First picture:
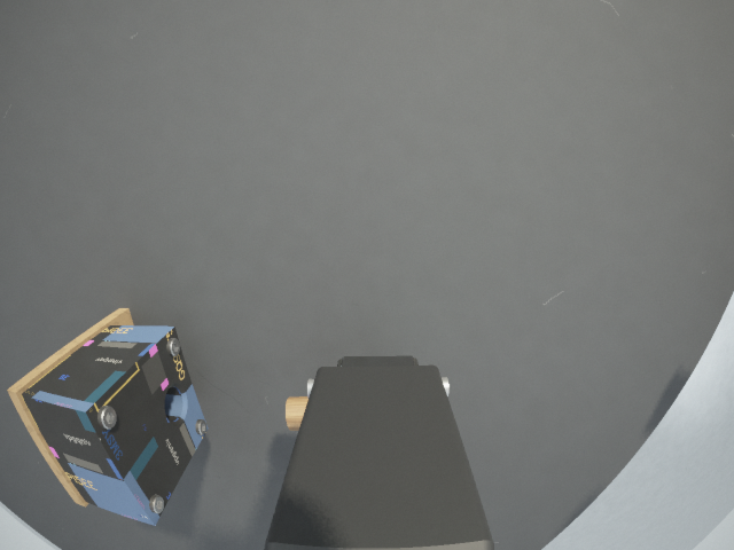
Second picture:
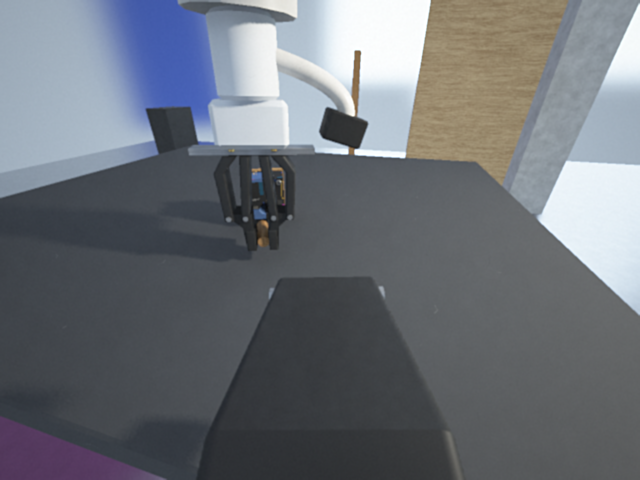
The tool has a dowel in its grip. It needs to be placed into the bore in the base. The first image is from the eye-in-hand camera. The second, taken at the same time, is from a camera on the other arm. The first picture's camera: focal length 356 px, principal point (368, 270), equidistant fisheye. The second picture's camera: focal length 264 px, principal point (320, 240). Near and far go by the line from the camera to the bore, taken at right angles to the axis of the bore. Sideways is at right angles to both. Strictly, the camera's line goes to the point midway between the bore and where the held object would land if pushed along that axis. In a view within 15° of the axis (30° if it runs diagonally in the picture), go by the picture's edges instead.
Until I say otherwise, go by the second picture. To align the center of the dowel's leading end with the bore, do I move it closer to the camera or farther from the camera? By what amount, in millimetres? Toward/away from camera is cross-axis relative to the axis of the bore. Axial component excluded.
closer, 2.3 mm
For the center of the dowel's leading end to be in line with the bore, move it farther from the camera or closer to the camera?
closer
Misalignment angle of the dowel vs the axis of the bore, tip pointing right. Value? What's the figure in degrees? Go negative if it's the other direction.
-3
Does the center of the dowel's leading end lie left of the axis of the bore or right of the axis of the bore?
left
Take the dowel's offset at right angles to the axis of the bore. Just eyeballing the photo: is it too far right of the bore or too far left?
It's too far left.
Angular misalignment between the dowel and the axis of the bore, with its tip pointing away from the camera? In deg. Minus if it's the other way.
1
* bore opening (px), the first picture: (176, 404)
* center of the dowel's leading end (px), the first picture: (290, 414)
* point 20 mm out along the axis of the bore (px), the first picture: (225, 409)
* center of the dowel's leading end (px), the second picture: (262, 225)
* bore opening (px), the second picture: (265, 208)
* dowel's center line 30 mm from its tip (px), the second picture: (263, 238)
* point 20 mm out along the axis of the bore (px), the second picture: (264, 215)
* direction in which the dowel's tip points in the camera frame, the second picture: [-0.22, -0.49, 0.85]
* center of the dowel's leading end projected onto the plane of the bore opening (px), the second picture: (263, 210)
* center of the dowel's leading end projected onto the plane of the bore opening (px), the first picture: (180, 406)
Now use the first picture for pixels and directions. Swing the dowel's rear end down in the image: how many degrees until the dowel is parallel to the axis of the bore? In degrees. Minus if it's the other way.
3
